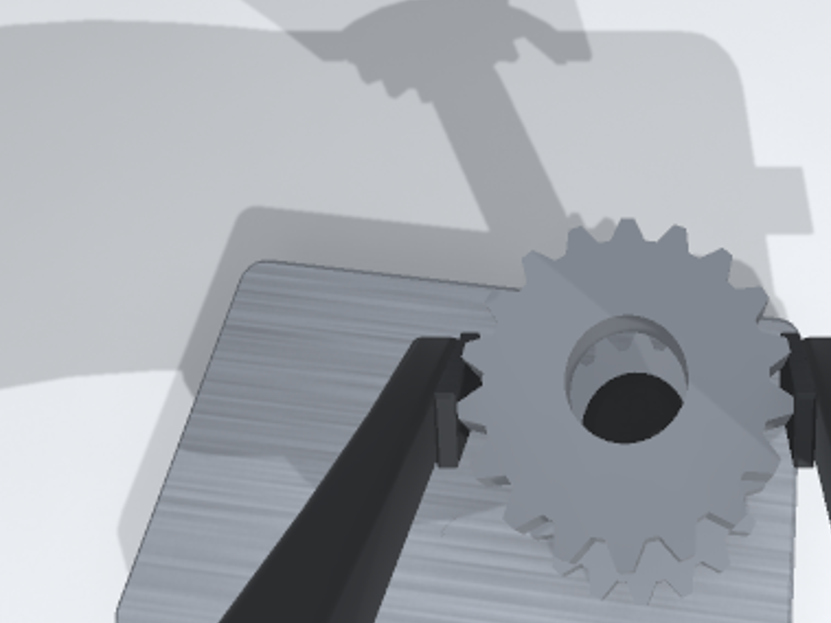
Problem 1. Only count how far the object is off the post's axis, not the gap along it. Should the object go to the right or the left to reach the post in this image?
The right
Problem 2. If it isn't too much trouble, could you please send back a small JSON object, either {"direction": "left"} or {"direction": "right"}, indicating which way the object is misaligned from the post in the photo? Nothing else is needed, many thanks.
{"direction": "left"}
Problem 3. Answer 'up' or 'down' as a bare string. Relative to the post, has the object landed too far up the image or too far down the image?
up
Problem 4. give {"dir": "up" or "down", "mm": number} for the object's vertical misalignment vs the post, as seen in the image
{"dir": "up", "mm": 3}
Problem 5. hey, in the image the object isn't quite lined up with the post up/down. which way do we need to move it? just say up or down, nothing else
down
